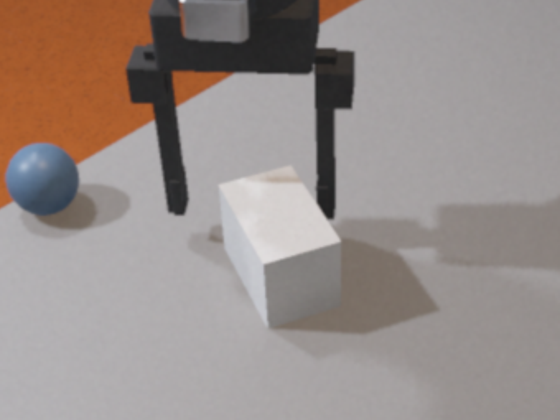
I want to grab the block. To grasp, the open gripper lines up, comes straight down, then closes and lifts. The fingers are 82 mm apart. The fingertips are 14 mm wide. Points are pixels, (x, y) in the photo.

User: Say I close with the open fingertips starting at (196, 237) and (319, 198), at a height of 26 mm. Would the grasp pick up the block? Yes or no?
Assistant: Yes
